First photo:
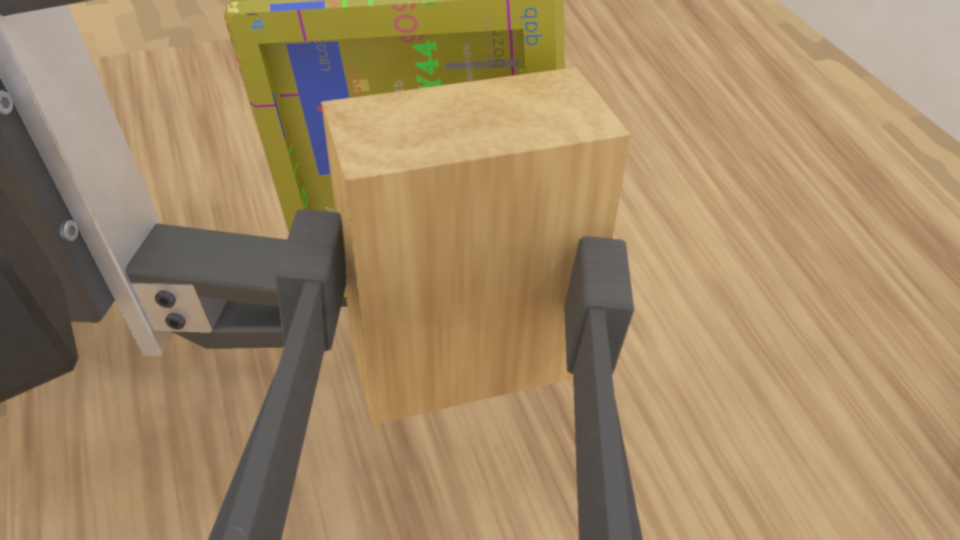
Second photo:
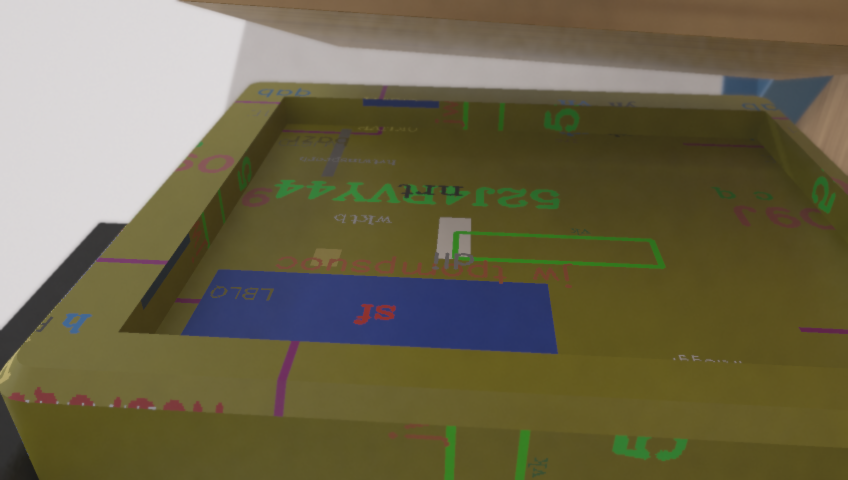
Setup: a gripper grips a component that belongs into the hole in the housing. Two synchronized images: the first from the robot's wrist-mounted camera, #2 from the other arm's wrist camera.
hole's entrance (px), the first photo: [411, 177]
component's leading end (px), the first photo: [453, 217]
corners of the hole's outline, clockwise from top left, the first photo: [258, 43], [523, 28], [535, 285], [326, 291]
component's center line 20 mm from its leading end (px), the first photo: [483, 283]
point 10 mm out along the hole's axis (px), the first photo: [406, 206]
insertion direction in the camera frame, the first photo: [0.05, -0.66, 0.75]
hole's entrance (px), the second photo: [532, 190]
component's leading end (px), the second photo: [556, 50]
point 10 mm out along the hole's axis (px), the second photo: [542, 94]
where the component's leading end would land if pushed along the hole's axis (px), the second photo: [545, 151]
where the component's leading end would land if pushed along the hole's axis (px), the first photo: [457, 184]
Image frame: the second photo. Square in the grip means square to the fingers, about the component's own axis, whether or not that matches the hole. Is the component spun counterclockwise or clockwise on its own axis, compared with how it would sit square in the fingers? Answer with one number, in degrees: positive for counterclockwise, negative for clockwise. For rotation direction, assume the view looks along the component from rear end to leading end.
4
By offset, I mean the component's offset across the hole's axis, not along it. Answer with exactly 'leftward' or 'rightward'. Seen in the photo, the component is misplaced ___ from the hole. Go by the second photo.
rightward
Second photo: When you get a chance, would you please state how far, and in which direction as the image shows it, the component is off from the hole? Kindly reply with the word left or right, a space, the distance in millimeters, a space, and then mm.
right 0.9 mm
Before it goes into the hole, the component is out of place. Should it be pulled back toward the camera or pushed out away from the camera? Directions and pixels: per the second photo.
Pulled back
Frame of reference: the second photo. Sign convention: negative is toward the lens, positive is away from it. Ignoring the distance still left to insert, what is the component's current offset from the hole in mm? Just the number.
9.7
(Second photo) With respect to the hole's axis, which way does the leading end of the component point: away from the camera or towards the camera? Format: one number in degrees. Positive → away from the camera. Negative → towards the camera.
-20
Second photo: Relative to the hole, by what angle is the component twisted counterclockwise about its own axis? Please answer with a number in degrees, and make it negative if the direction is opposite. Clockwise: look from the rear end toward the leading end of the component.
-6
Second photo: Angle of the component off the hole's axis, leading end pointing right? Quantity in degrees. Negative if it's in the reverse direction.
-1
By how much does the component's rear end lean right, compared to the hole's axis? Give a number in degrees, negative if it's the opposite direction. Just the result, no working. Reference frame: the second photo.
1
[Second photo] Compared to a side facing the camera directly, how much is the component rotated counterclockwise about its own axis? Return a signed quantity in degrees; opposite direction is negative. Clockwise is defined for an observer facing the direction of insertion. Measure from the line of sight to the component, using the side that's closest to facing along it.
2
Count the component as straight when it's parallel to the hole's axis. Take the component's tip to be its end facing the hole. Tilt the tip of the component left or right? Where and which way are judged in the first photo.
Right
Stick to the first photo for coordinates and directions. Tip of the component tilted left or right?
Left
